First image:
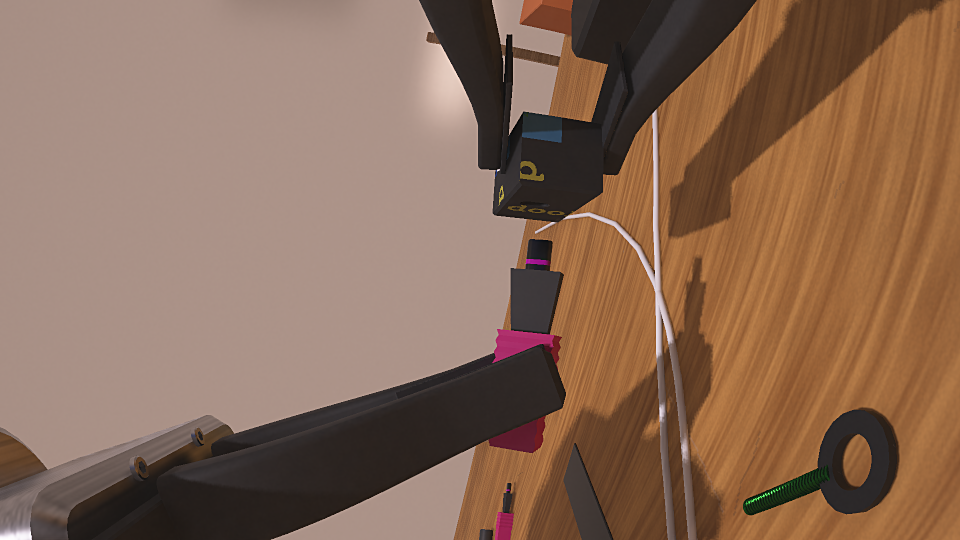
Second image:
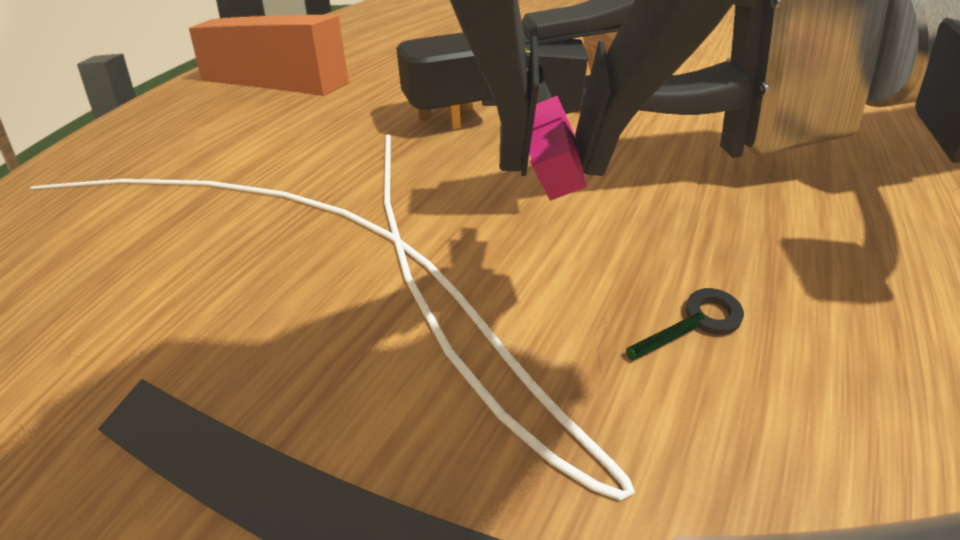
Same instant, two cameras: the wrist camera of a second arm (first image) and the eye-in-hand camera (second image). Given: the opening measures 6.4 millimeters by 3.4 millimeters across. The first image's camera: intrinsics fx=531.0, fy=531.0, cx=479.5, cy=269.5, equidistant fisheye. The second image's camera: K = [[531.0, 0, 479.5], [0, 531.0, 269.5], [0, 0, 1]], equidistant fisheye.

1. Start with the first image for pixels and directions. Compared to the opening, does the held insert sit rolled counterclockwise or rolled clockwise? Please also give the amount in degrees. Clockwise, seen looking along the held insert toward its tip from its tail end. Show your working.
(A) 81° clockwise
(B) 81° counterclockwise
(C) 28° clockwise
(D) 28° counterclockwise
Across its tip, its midline runs from (528, 240) to (552, 241)
Matched to the opening, that would run from (528, 238) to (552, 242)
So it's rolled about 28° counterclockwise
=> D

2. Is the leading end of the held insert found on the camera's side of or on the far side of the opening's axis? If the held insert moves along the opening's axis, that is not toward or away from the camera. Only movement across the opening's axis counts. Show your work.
The first image: tip at (540, 240), opening at (534, 204)
The second image: tip at (544, 92), opening at (537, 75)
Let g be the gap along the axis, d the offset away from the first image's camera, and s the offset to the right in the first image
s ≈ 1.8 mm
In the first image it looks 8.0 mm out along the axis: 0.97 g + 0.25 d = 8.0
In the second image it looks 1.1 mm across the axis (right is positive): -1.0 d + 0.06 s = 1.1
Solving: g = 8.5 mm, d = -1.0 mm
=> Camera's side

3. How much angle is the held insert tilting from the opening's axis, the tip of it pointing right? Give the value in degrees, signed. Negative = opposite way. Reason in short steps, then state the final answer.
Tip at (540, 240)
30 mm back along its center line: (525, 375)
If it were straight, that would be at (532, 376)
The difference has a component of 7.2 px left
At about 4.59 px/mm, that's 7.2 / 4.59 = 1.6 mm
Its tail end leans asin(1.6 / 30) = 3° that way, so its tip points right
=> +3

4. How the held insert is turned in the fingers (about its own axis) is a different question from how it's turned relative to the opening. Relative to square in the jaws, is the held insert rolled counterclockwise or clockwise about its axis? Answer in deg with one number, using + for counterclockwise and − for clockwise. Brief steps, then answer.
Across its tip, its midline runs from (528, 240) to (552, 241)
Square in the fingers, that would run from (528, 238) to (552, 242)
So it's rolled about 28° counterclockwise
=> +28

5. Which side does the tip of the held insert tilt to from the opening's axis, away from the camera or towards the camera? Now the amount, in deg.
Away, 1°
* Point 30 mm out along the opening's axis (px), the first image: (526, 337)
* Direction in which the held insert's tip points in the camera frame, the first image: [0.12, -0.98, 0.13]
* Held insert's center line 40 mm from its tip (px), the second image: (557, 162)
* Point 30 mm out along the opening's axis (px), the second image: (544, 124)
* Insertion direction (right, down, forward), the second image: [0.04, -0.70, 0.71]
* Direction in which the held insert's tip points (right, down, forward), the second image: [0.03, -0.66, 0.75]
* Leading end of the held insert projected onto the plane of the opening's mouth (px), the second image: (542, 80)
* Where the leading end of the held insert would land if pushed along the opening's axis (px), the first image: (542, 203)

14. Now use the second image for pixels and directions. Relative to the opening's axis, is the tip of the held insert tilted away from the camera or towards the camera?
Away

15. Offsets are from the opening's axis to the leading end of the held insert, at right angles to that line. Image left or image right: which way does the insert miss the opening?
Image right

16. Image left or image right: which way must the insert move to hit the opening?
Image left
